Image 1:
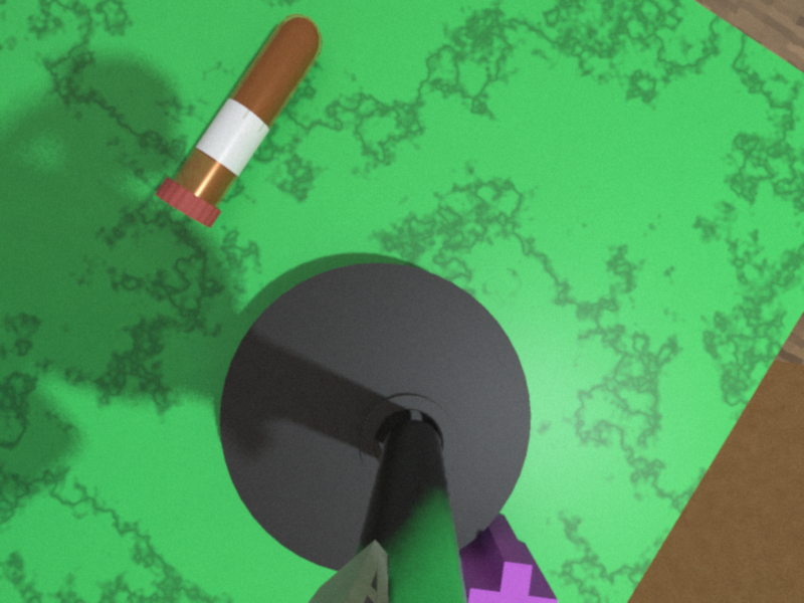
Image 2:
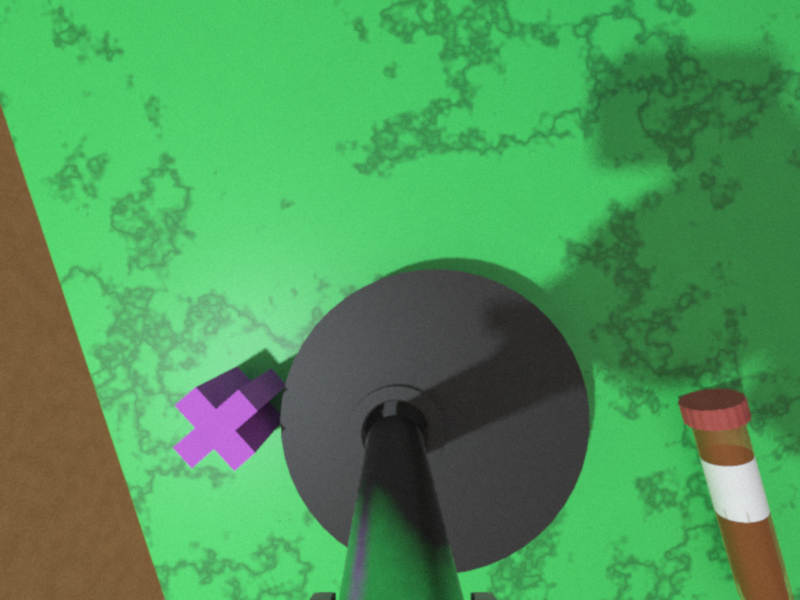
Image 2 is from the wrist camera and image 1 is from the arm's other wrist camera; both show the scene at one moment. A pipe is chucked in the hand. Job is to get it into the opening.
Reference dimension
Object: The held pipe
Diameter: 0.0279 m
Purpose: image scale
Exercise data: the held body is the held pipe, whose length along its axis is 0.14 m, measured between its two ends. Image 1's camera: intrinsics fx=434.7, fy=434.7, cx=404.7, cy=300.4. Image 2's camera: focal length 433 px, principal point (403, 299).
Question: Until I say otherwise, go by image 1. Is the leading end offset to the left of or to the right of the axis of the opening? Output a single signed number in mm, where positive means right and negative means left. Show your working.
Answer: Leading end at (412, 448), opening at (408, 444)
Gap along the axis ≈ 8.9 mm
Pushed straight in, it lands at (411, 442)
Its miss has a component of 3.4 px right
Scale that way ≈ 2.0 px/mm
Offset = 3.4 / 2.0 = 1.7 mm
So: 1.7

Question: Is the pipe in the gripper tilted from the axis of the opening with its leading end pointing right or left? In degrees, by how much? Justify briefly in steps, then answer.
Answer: Leading end at (412, 448)
50 mm back along its center line: (410, 492)
If it were straight, that would be at (419, 491)
The difference has a component of 8.6 px left
At about 2.74 px/mm, that's 8.6 / 2.74 = 3.1 mm
Its rear end leans asin(3.1 / 50) = 4° that way, so its leading end points right
So: right, 4 degrees
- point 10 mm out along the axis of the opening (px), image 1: (409, 450)
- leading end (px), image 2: (394, 444)
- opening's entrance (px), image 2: (396, 434)
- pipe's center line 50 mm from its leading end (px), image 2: (396, 487)
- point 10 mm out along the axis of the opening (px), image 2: (395, 441)
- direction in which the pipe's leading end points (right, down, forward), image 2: [-0.03, 0.01, 1.00]
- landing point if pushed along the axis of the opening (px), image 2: (395, 437)

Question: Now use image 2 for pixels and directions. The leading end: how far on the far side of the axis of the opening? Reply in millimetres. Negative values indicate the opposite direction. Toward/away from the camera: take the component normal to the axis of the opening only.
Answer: 1.7

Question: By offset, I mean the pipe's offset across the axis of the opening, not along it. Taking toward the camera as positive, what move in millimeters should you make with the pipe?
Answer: 1.7 mm

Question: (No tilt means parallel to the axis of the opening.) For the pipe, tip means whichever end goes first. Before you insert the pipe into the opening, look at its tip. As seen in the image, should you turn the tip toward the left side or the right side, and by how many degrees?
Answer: The right side, 2 degrees

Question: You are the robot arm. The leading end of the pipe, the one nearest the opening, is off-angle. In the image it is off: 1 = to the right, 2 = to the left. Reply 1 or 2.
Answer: 2
